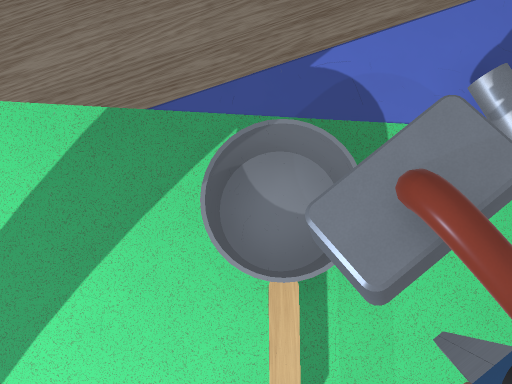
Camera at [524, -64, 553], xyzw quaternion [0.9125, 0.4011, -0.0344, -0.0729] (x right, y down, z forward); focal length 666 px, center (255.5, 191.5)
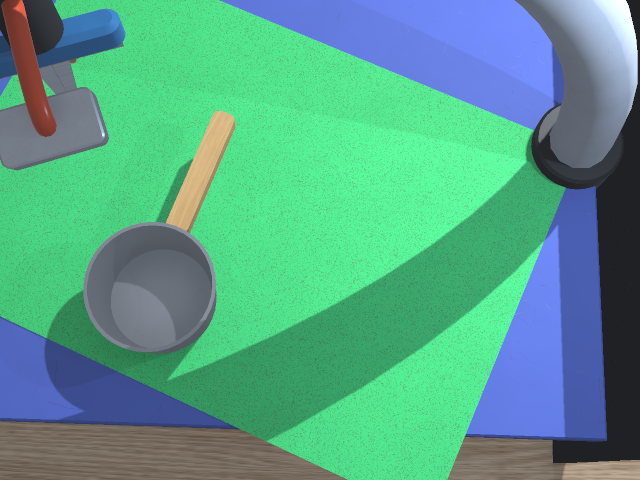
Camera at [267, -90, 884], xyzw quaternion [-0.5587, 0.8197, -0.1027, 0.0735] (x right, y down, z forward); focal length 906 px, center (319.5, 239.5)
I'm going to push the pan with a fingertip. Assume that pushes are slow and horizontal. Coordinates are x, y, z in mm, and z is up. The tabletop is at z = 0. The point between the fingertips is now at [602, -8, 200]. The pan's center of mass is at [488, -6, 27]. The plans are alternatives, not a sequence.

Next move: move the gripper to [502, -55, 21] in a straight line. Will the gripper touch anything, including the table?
Yes.

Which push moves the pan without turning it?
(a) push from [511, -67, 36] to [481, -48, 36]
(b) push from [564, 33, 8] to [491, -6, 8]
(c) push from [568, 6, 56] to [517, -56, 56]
(b)

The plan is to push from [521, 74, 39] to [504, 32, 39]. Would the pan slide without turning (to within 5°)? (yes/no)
yes

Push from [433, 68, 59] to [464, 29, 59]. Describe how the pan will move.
It slides along with almost no turn.

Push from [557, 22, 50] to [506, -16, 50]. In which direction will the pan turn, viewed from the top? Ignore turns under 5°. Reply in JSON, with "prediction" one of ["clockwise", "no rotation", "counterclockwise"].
{"prediction": "clockwise"}

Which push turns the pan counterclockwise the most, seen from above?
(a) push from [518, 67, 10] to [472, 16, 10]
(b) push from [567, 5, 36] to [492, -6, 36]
(a)

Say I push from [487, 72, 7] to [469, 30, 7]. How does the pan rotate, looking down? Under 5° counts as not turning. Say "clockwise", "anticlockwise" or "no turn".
anticlockwise

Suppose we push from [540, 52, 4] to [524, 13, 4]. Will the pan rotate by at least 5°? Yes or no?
Yes
